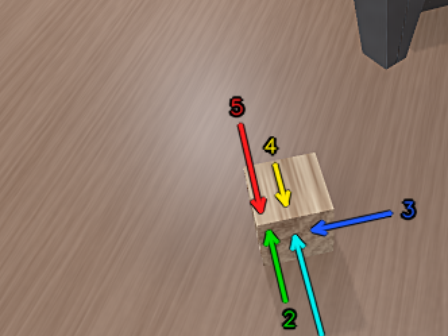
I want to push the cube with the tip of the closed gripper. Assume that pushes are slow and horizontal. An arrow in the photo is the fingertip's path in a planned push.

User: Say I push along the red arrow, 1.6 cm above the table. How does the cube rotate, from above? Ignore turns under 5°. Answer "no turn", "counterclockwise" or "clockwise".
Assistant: counterclockwise
